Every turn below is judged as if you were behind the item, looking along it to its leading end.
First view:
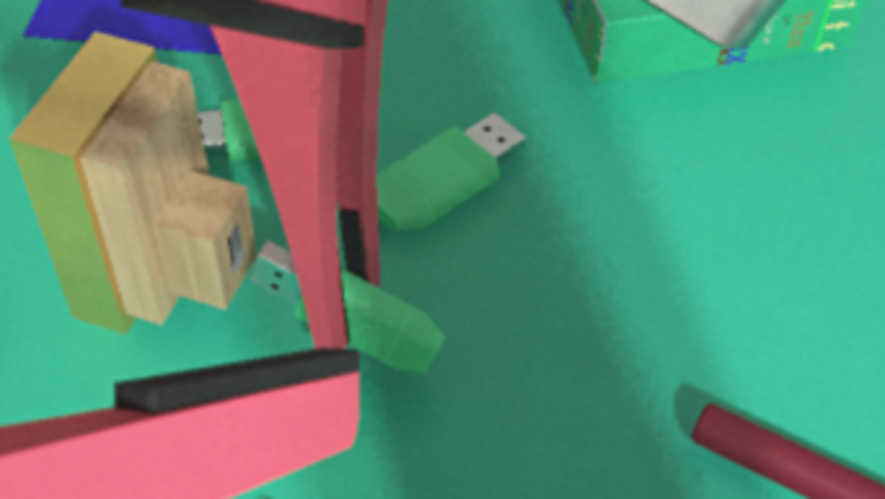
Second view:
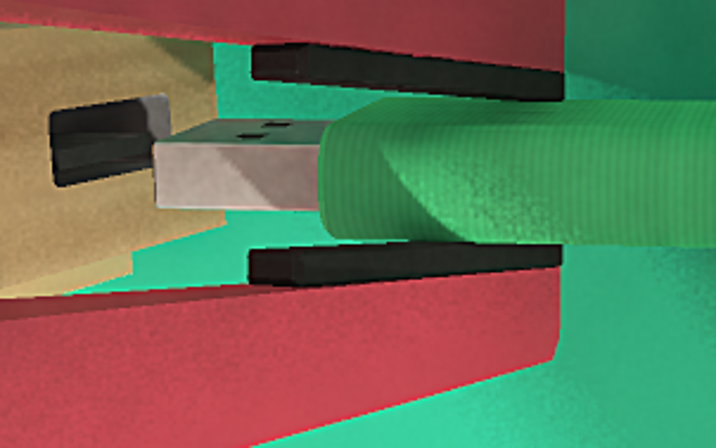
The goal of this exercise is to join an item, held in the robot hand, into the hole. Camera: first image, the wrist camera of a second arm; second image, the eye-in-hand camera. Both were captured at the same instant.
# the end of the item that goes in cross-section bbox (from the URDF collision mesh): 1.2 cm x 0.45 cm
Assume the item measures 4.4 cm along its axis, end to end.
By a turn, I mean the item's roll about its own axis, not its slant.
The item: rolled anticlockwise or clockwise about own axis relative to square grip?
Anticlockwise
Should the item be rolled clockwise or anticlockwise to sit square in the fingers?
Clockwise
